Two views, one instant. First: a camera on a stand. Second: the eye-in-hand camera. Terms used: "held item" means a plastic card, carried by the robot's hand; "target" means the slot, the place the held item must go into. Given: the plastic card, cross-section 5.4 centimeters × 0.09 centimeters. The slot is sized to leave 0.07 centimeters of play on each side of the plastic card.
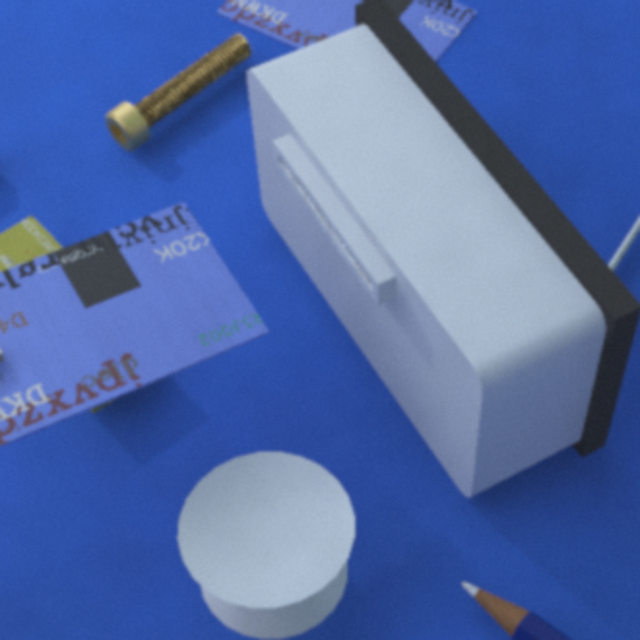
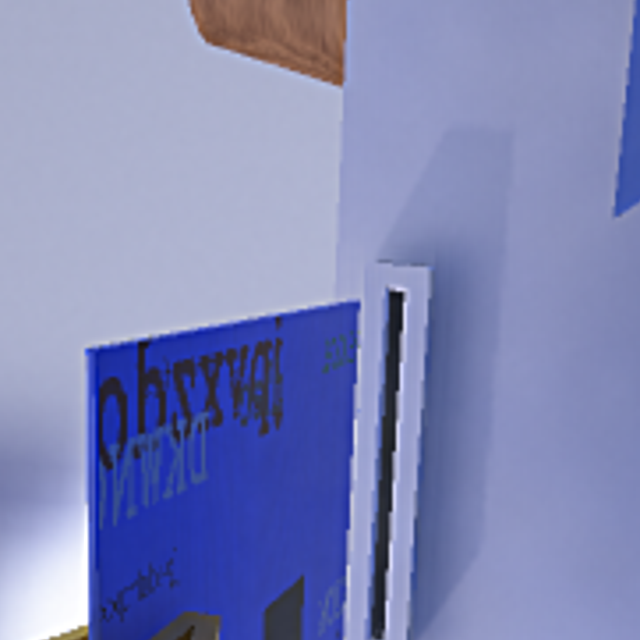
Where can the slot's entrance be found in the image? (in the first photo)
(324, 221)
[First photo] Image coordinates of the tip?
(225, 265)
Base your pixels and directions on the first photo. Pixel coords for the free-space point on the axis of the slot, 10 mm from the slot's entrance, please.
(293, 234)
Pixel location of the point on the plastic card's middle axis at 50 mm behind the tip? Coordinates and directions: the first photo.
(60, 331)
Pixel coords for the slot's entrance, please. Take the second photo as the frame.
(386, 472)
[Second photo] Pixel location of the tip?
(347, 506)
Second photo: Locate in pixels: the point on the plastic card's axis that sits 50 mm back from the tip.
(236, 595)
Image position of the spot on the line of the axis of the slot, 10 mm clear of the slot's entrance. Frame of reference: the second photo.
(375, 483)
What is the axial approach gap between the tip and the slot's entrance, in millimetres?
32.3 mm
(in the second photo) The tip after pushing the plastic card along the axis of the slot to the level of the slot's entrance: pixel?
(384, 469)
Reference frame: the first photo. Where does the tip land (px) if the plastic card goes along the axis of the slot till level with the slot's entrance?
(324, 221)
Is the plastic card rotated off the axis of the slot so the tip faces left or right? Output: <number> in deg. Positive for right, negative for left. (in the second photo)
3
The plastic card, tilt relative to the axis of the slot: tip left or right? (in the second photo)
Right
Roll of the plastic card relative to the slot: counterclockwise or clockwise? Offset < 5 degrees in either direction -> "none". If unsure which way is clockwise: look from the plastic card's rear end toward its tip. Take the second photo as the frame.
none
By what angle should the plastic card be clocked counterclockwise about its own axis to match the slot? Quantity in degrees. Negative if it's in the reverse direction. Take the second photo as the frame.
0
